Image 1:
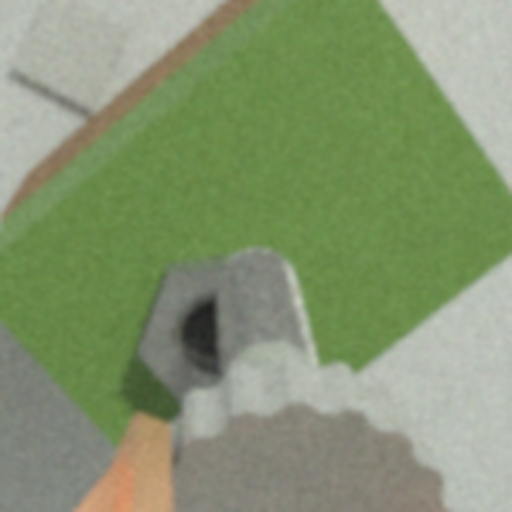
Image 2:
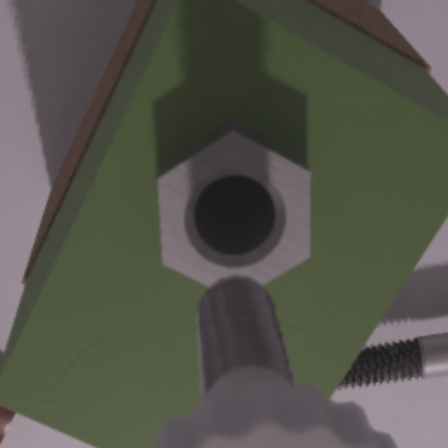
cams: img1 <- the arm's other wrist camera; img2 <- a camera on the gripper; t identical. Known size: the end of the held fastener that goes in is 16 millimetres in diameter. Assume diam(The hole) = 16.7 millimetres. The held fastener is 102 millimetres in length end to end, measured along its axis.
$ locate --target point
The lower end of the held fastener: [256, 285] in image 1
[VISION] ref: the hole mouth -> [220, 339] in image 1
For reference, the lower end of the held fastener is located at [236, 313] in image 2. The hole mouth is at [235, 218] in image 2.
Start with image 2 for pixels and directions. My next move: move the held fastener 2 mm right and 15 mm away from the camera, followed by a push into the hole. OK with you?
Not yet. That move goes the wrong way. Tilt the held fastener's rear end 5 degrees away from the camera, pivoting on its tip. Move the held fastener 2 mm right and 15 mm toward the camera. Then slide it straight in.
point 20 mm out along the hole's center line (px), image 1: [226, 367]
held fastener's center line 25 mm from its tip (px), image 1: [262, 329]
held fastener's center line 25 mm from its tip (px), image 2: [242, 355]
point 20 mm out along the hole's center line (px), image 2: [239, 253]
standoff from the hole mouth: 12 mm
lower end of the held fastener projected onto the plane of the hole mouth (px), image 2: [233, 290]
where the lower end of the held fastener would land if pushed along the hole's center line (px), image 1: [250, 272]
